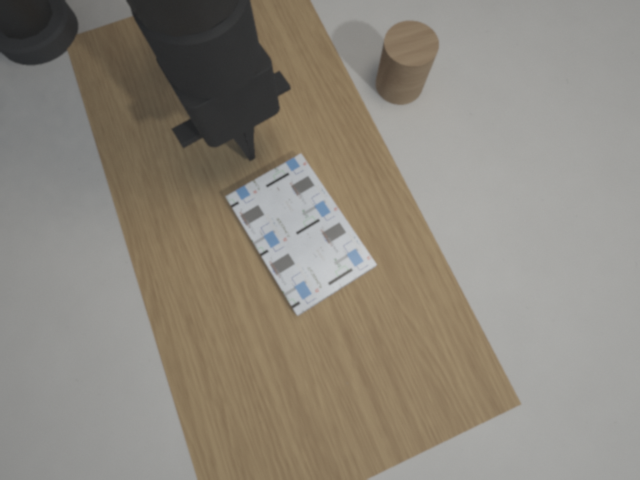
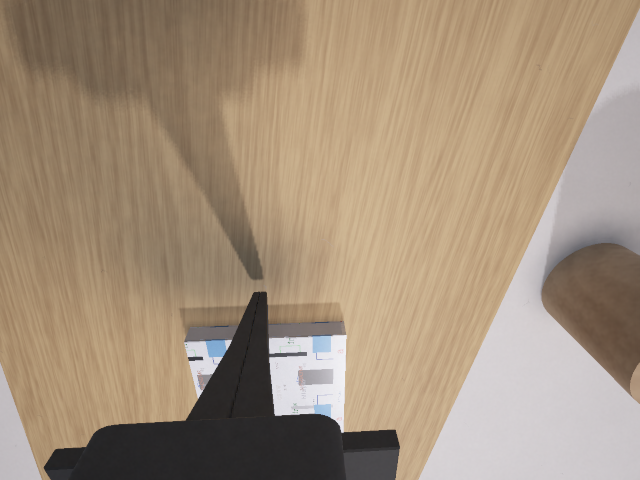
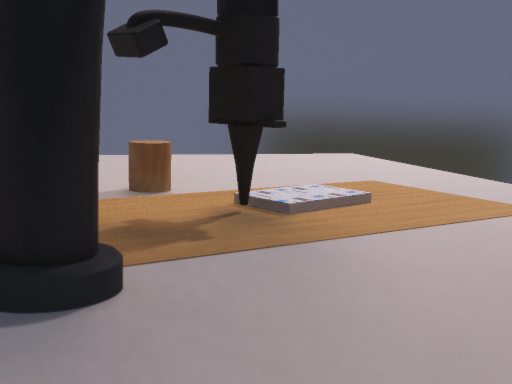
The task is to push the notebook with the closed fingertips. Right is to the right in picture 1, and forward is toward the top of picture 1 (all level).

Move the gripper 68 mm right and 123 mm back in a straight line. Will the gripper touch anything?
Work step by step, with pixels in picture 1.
Path of the gripper's tip: (251, 158) to (320, 280)
Height above the table: 6 mm to 6 mm
After 22 mm, a finger hits the notebook at (259, 178).
Answer: Yes.
